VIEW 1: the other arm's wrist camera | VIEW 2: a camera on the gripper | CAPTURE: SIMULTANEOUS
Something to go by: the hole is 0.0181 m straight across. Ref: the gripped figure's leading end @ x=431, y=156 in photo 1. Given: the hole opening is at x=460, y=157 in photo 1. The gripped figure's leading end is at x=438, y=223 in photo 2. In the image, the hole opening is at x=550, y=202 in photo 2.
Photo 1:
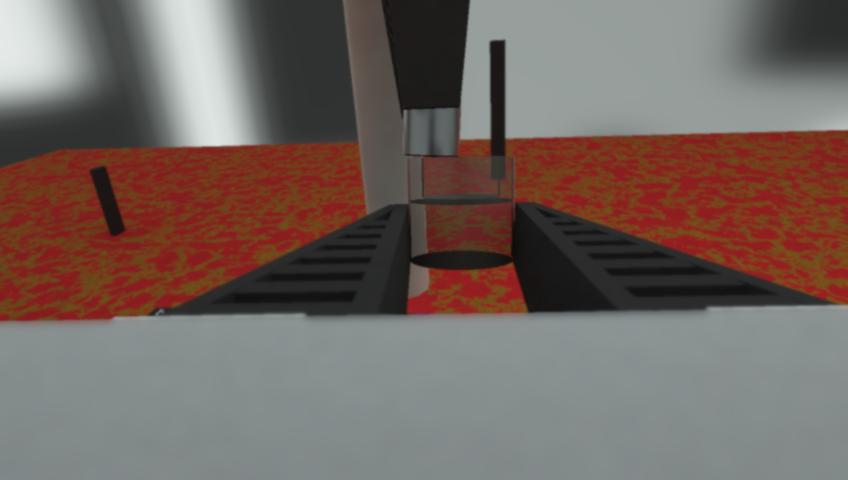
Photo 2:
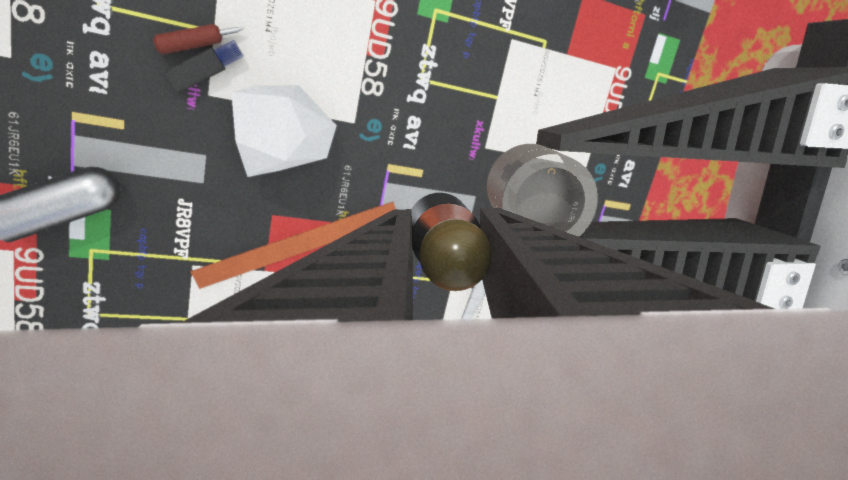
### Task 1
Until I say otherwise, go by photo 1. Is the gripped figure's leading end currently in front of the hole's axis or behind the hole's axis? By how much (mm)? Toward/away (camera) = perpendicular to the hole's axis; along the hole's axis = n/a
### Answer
behind, 27.9 mm

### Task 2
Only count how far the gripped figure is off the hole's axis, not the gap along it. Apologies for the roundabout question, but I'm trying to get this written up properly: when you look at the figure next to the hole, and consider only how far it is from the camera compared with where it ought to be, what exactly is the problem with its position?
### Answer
It's too far from the camera

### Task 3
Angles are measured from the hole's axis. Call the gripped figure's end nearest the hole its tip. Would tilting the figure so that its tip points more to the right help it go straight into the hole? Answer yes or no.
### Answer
yes

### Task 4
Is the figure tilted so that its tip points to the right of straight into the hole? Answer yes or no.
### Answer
no
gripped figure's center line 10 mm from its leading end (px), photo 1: x=432, y=119
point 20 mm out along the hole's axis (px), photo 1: x=459, y=66
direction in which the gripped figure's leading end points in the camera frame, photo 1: [-0.03, 0.98, 0.19]
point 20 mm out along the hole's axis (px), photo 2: x=575, y=223
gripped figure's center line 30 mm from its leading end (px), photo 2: x=456, y=256
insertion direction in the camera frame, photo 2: [-0.06, -0.29, 0.95]
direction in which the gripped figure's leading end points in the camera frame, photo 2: [-0.10, -0.25, 0.96]
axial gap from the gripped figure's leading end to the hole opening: 0.6 mm
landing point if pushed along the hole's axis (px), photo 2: x=438, y=222
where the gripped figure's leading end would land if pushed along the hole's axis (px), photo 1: x=431, y=158
